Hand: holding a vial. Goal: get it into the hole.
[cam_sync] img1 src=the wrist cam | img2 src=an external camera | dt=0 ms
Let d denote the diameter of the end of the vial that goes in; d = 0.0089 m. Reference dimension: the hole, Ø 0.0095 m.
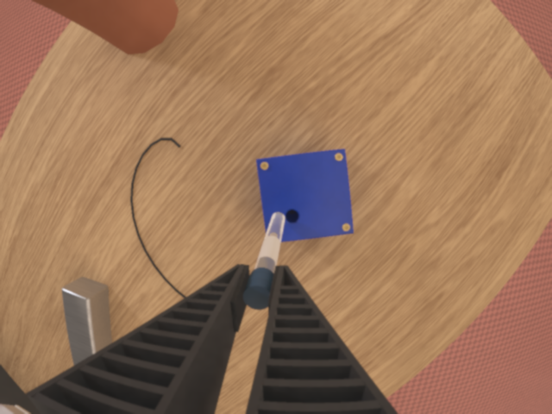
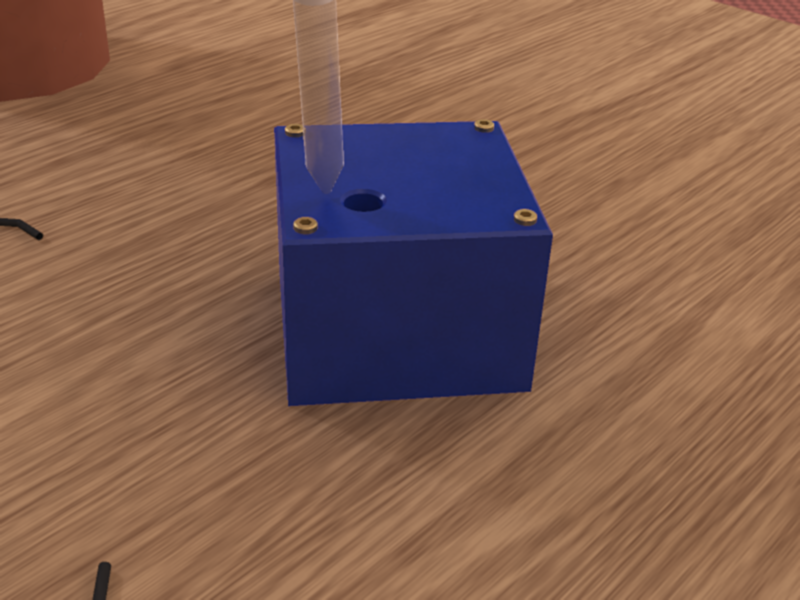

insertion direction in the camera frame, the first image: [0.05, -0.12, 0.99]
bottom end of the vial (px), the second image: (326, 191)
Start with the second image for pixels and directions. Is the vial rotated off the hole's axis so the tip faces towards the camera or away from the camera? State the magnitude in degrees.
away, 9°
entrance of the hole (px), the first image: (292, 216)
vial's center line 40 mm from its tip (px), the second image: (317, 41)
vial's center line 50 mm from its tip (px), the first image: (271, 243)
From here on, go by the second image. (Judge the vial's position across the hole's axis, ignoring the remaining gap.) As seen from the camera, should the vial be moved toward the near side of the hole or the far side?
near
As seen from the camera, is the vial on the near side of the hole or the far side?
far
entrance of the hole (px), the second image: (363, 200)
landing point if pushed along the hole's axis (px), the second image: (326, 196)
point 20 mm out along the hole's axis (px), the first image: (292, 221)
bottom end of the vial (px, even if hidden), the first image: (279, 215)
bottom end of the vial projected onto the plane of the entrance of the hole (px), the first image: (279, 214)
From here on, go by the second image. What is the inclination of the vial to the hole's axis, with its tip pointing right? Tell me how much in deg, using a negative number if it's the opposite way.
+2
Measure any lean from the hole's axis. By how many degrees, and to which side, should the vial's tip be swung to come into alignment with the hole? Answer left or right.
2 degrees, left
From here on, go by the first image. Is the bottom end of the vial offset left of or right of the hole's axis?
left
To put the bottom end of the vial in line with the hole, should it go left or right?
right
